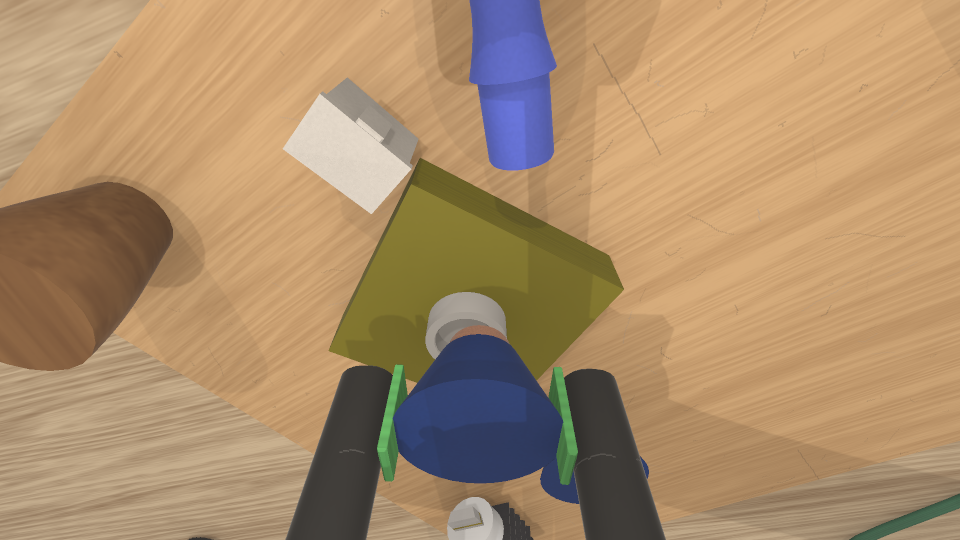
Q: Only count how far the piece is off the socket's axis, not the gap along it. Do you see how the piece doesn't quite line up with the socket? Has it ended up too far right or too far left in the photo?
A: It's ended up too far right.
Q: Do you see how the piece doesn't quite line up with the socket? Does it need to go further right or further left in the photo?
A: It needs to go further left.
